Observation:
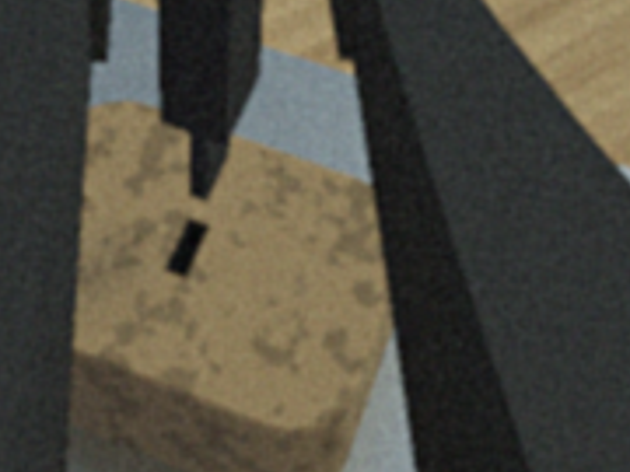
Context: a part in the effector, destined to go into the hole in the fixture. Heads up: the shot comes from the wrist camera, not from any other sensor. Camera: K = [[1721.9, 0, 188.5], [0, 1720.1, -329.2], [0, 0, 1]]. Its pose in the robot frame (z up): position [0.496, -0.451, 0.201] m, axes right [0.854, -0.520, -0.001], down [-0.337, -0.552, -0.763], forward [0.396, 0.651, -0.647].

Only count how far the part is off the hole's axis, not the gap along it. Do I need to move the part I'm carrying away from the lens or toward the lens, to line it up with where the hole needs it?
I need to move it toward the lens.
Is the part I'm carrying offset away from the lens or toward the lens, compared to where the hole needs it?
It's offset away from the lens.
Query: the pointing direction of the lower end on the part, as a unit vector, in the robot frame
[0.00, 0.00, -1.00]
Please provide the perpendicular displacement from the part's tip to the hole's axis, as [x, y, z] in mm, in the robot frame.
[-3.3, -0.7, 0.0]
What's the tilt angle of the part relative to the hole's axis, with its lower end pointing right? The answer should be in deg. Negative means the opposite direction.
0
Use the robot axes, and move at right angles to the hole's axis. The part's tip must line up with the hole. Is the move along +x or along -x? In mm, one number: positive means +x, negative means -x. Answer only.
-3.3
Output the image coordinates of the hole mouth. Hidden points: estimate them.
(187, 247)
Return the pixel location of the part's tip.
(209, 175)
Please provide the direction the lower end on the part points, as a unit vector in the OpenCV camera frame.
[0.00, 0.76, 0.65]
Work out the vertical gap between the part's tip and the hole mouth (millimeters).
11.1 mm
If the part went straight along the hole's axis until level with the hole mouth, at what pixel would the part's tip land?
(208, 229)
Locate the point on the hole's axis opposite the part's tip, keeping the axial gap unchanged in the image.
(187, 193)
